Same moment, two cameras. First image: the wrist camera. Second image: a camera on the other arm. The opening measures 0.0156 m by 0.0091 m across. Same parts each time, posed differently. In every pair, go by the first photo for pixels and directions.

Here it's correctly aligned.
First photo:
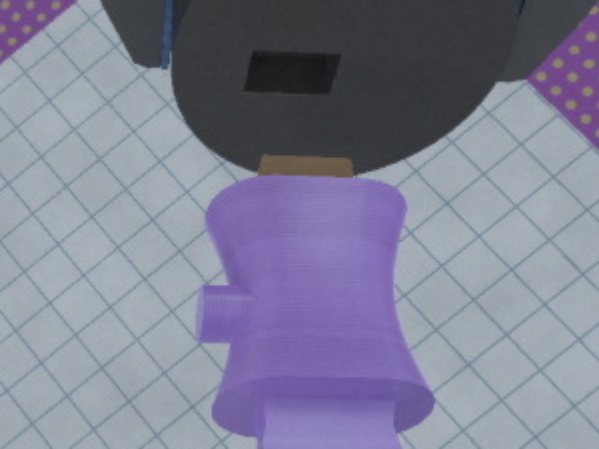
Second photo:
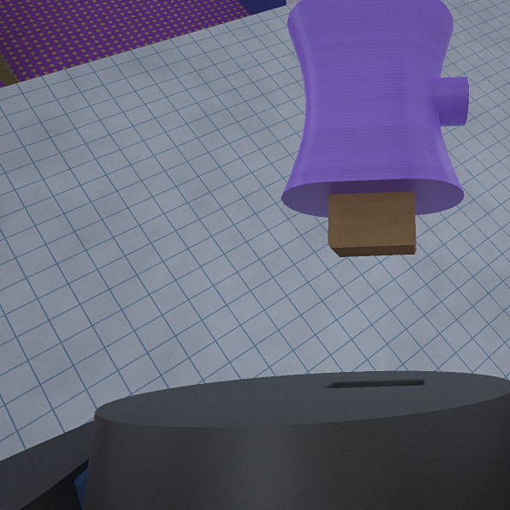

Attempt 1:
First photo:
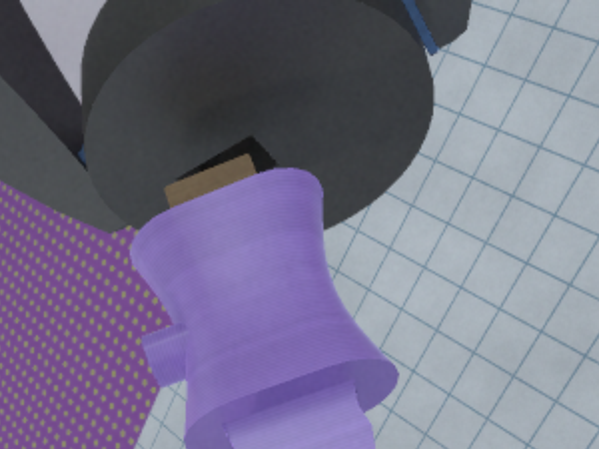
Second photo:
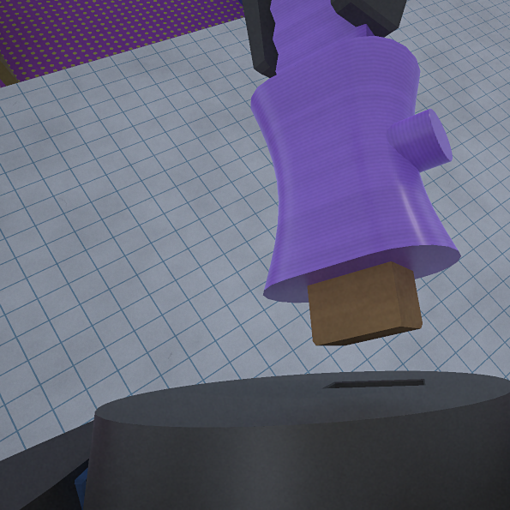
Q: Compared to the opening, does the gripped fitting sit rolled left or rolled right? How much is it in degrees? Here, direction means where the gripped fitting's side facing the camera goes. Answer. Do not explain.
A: 21 degrees right
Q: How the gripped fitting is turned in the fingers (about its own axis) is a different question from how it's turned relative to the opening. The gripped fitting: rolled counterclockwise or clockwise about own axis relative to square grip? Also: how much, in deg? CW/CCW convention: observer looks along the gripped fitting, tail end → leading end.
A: 20 degrees counterclockwise
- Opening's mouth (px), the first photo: (226, 172)
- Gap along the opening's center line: 0.0075 m
